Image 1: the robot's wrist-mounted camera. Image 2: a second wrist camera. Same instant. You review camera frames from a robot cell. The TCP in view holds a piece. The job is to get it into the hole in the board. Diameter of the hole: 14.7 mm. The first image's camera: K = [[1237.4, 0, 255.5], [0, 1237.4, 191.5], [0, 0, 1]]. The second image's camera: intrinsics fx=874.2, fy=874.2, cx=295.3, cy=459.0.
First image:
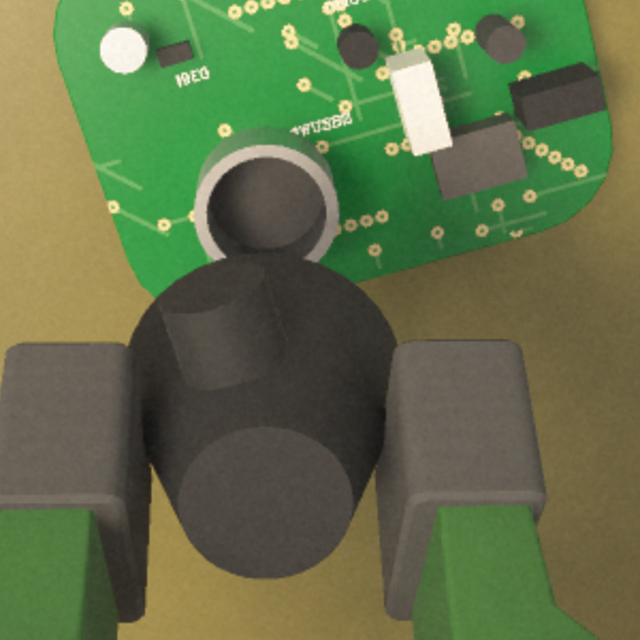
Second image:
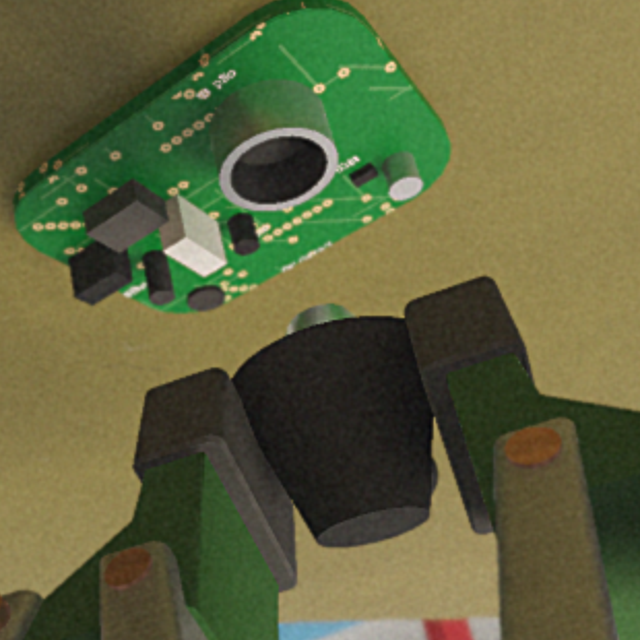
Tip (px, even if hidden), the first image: (262, 349)
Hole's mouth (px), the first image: (266, 214)
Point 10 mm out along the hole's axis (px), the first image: (267, 242)
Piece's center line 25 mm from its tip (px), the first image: (265, 479)
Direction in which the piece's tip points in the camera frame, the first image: [0.00, -0.31, 0.95]
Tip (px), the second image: (319, 320)
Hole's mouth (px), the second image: (279, 171)
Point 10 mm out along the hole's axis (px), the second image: (293, 227)
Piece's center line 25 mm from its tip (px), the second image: (365, 498)
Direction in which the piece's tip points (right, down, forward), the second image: [-0.21, -0.91, 0.35]
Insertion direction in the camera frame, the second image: [-0.22, -0.91, 0.35]
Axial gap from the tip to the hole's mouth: 28.2 mm
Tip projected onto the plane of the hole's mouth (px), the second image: (274, 149)
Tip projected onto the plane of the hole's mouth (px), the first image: (260, 251)

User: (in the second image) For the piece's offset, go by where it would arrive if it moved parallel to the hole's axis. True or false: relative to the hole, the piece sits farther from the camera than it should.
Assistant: False

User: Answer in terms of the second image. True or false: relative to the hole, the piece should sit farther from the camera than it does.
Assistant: True

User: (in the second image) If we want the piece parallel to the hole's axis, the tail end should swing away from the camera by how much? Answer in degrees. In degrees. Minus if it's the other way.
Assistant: 0

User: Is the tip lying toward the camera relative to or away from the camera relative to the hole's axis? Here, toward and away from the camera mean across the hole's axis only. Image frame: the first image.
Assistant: Away

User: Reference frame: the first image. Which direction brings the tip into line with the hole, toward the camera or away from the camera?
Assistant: Toward

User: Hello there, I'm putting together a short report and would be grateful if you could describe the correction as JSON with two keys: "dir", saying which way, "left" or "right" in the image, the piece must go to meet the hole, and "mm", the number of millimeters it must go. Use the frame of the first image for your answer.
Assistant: {"dir": "right", "mm": 0.9}

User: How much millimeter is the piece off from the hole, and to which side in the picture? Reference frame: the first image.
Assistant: 0.9 mm to the left
